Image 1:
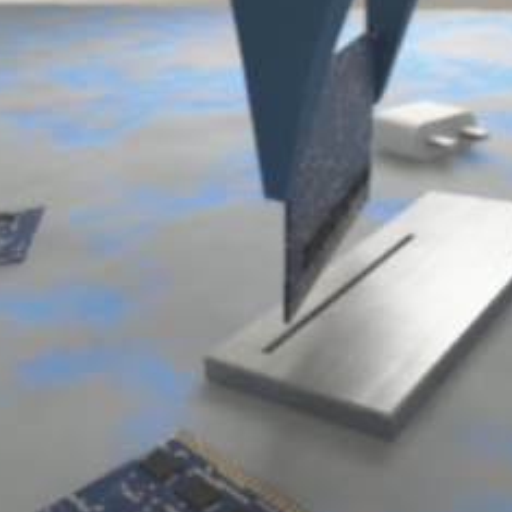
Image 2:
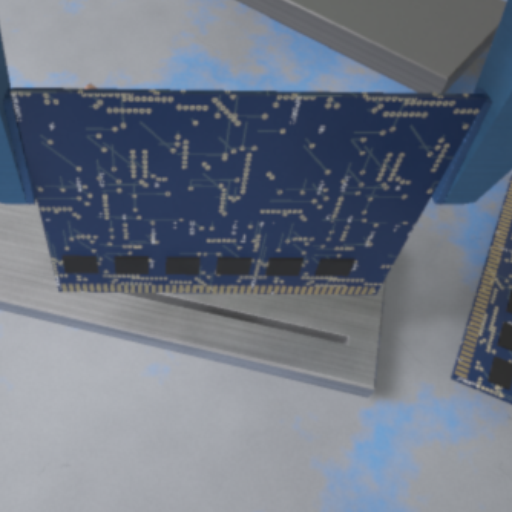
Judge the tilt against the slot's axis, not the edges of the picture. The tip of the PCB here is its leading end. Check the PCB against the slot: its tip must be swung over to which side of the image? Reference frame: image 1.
Right

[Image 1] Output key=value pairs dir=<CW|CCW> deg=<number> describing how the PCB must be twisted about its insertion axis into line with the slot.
dir=CW deg=15

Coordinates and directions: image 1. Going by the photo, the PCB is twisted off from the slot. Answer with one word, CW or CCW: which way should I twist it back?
CW

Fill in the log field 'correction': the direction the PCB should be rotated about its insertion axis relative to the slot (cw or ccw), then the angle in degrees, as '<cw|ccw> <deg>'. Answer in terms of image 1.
cw 15

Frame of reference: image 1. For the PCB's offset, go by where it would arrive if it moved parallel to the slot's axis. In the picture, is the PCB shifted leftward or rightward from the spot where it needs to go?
It's shifted leftward.

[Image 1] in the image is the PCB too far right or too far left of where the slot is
too far left

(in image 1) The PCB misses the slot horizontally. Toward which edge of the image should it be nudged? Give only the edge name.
right

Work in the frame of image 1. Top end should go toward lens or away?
away

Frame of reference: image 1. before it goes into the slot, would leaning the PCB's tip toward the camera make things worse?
no

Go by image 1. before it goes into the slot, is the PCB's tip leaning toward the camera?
no

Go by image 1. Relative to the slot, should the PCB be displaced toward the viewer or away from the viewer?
Away from the viewer
